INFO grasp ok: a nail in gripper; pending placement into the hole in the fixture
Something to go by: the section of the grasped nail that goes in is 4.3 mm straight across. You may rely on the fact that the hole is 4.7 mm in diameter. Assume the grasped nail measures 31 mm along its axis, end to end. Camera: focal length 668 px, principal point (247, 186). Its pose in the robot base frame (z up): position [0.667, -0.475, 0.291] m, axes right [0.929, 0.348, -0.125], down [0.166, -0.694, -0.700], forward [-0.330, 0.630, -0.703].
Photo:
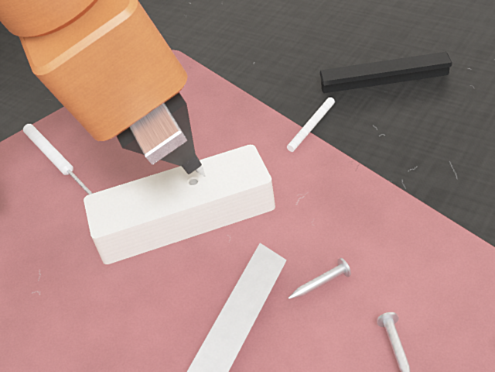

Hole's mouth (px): (193, 181)
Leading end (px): (205, 176)
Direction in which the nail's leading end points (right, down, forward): [0.39, 0.56, 0.73]
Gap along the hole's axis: 0.2 mm
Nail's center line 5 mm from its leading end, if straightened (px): (203, 169)
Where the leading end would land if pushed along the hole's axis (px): (205, 176)
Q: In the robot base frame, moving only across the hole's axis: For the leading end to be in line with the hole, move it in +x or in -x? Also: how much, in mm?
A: 4.8 mm -x
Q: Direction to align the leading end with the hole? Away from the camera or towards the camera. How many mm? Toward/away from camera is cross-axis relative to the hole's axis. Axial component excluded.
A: 1.2 mm towards
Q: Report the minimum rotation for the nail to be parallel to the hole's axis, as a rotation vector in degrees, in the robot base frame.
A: [-12, 13, 0]
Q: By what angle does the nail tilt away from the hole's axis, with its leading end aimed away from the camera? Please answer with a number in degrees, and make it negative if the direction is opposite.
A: +3.4
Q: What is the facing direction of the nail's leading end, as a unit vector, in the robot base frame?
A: [0.22, 0.21, -0.95]
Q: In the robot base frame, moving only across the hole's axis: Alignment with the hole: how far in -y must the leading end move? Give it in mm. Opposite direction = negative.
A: +4.5
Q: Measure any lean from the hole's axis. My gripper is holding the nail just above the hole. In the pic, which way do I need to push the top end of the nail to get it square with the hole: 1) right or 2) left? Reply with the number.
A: 1
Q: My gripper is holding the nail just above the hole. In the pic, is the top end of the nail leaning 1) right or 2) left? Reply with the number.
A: 2
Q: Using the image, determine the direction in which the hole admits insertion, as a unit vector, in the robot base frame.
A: [0.00, 0.00, -1.00]
